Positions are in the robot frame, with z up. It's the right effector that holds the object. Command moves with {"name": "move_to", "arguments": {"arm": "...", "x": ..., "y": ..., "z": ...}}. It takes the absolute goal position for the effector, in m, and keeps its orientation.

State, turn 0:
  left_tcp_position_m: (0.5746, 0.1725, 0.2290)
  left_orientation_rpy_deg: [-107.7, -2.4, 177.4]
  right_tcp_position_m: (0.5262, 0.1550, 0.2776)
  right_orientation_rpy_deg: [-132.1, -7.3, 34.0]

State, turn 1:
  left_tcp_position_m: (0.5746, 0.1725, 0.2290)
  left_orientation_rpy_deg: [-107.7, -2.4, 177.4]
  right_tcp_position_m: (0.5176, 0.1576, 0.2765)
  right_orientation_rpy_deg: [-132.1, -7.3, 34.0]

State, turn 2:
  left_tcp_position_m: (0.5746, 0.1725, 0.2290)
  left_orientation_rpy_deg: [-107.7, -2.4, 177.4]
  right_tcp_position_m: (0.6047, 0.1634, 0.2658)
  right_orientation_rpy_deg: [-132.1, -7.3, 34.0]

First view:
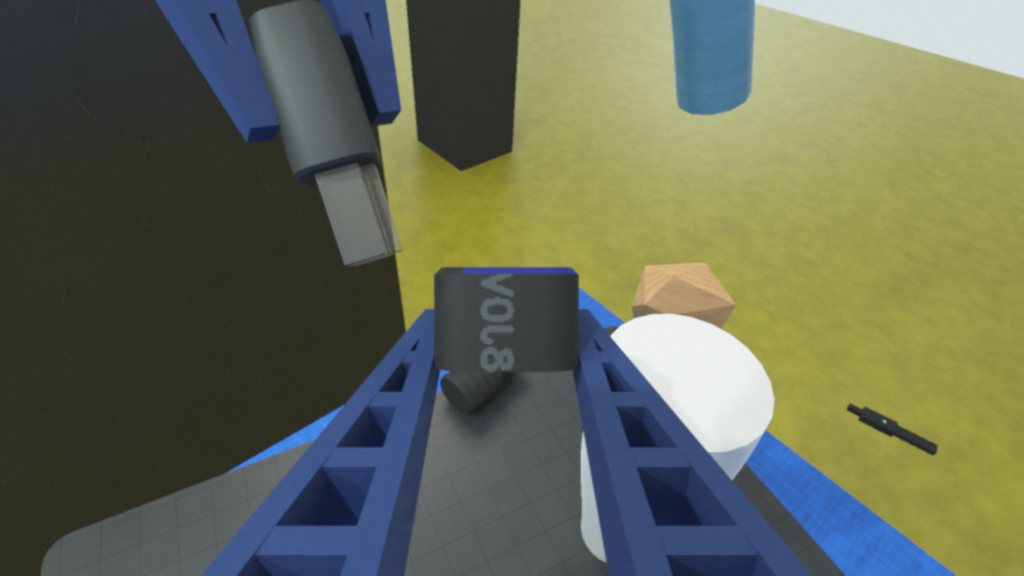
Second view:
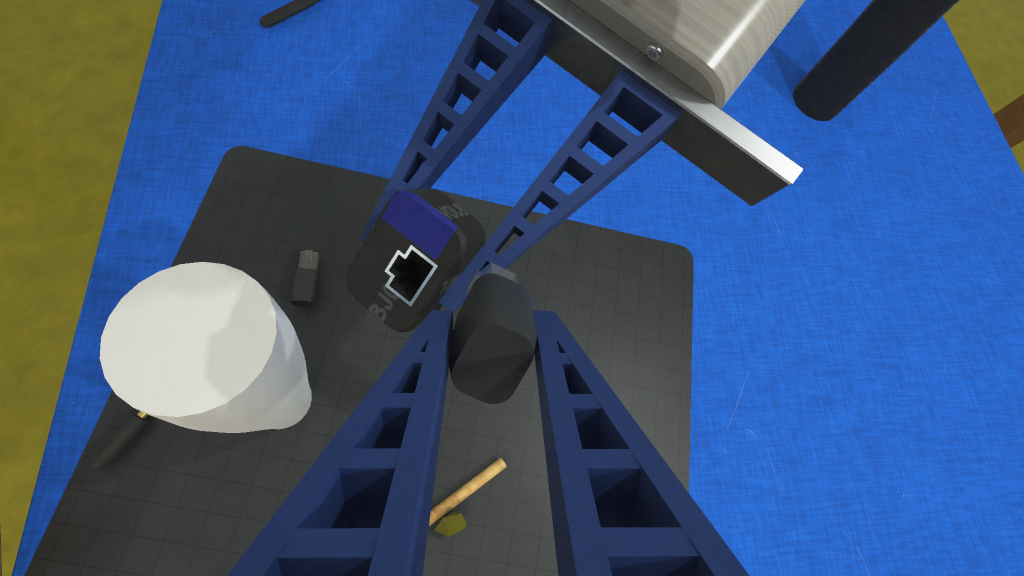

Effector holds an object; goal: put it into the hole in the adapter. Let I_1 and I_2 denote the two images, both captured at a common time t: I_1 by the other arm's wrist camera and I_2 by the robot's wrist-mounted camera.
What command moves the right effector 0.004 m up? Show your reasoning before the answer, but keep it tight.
Now at (0.6047, 0.1634, 0.2658)
Move by (0.0000, 0.0000, 0.0040)
x: 0.6047 + 0.0000 = 0.6047
y: 0.1634 + 0.0000 = 0.1634
z: 0.2658 + 0.0040 = 0.2698
Final answer: {"name": "move_to", "arguments": {"arm": "right", "x": 0.6047, "y": 0.1634, "z": 0.2698}}
